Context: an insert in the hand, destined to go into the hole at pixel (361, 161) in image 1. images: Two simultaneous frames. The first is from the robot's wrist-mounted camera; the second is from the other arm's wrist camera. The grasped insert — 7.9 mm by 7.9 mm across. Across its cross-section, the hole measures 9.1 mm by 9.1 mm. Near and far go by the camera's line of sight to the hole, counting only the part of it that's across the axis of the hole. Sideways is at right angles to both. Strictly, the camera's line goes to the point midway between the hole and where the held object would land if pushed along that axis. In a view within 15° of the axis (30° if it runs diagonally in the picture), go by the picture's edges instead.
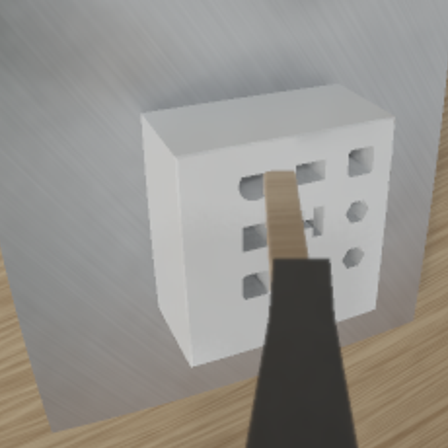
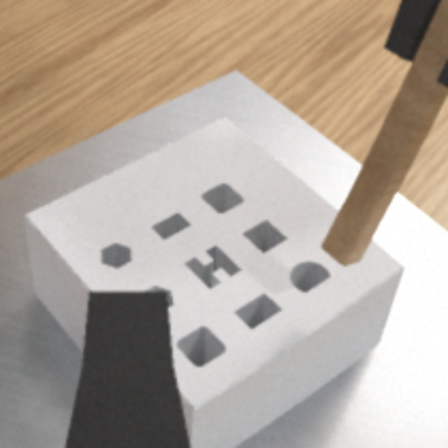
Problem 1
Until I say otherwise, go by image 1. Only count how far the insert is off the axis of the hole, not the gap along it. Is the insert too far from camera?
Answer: No
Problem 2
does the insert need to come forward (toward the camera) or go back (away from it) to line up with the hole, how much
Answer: back, 29.8 mm
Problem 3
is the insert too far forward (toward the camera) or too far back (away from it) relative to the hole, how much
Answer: too far forward, 29.8 mm
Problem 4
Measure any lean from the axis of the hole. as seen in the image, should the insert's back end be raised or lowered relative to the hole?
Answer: it should be raised.
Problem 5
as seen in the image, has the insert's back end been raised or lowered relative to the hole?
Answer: it's been lowered.
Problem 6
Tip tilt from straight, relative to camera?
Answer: 18° away from the camera.
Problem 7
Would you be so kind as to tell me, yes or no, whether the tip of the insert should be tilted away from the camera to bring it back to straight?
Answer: No
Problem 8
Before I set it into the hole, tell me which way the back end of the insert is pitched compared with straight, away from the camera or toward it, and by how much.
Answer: Toward the camera by 18°
